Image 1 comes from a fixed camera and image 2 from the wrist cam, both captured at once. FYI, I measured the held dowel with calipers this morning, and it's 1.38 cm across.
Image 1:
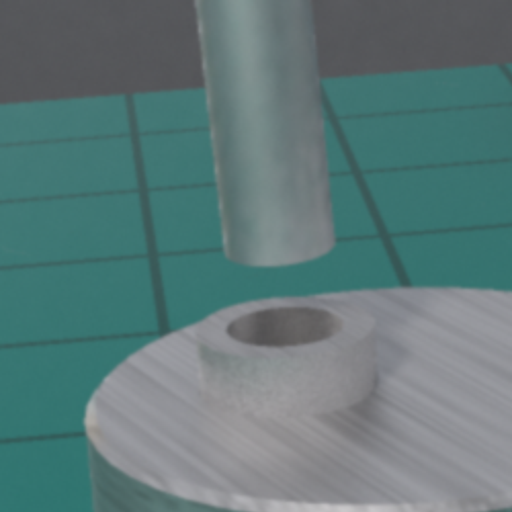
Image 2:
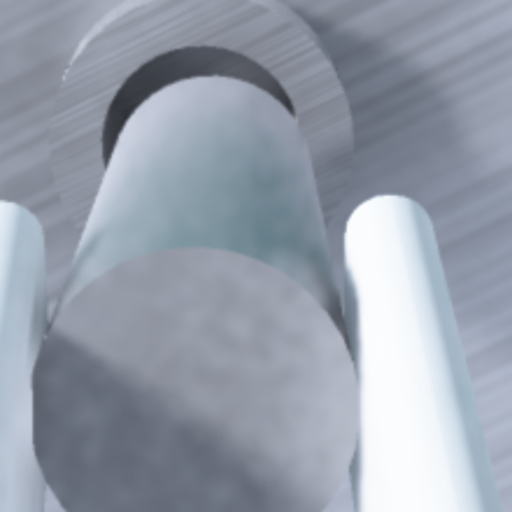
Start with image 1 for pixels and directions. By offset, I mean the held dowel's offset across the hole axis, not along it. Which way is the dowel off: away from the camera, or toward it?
away
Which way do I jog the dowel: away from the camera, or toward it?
toward
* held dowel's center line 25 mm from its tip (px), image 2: (205, 261)
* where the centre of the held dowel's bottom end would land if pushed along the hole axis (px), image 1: (284, 324)
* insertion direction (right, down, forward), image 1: [0.06, 0.92, 0.39]
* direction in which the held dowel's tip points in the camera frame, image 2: [0.01, -0.08, 1.00]
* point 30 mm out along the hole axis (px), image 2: (199, 255)
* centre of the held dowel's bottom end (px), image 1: (279, 247)
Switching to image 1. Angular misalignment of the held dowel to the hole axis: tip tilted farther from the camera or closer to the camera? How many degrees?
1 deg farther
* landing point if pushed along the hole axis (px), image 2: (211, 143)
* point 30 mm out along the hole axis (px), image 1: (270, 93)
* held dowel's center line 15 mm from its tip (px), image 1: (267, 131)
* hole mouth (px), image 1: (285, 326)
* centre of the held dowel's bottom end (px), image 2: (211, 175)
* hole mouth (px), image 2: (201, 144)
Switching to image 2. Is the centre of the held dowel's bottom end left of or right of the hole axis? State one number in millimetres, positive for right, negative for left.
+0.7
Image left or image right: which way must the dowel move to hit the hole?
Image left
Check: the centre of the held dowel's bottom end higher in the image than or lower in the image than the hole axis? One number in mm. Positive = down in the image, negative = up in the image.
0.0
